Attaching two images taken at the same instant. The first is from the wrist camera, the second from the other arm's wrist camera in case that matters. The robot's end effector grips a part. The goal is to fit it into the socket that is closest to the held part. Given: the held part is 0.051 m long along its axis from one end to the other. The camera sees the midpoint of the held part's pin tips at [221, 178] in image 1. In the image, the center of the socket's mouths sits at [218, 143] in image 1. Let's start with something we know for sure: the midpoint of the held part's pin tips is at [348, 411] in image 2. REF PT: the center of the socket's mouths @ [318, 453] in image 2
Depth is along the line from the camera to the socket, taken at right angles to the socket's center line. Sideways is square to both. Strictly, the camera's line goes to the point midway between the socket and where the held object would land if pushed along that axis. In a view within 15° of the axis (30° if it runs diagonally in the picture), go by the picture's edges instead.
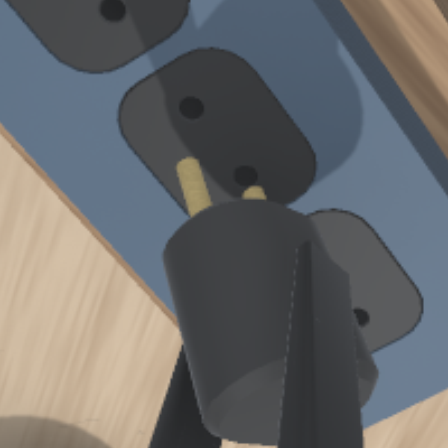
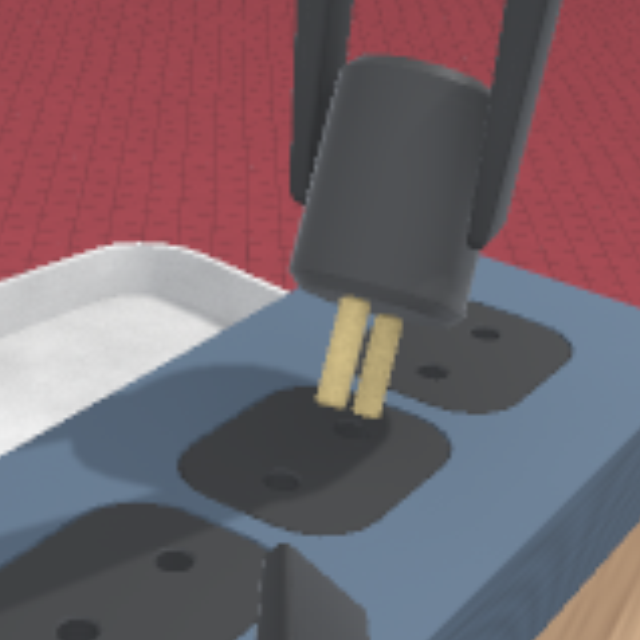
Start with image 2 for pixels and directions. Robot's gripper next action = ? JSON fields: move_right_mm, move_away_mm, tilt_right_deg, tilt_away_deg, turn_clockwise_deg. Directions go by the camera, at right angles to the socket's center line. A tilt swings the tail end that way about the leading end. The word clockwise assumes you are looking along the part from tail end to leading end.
{"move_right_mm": -3.7, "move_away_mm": -3.3, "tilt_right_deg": -8, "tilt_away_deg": -30, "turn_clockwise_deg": 10}
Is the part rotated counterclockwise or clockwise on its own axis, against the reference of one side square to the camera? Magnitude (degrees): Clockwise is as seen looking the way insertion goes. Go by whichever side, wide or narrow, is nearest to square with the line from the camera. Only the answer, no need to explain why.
17° clockwise
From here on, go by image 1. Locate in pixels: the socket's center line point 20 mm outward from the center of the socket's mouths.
[200, 194]
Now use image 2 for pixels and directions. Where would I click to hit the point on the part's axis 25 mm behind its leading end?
[388, 248]
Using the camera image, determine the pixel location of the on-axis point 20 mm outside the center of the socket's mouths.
[331, 333]
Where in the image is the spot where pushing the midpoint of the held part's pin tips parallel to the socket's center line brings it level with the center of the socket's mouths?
[344, 445]
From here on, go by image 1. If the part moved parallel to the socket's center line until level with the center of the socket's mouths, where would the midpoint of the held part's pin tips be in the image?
[225, 164]
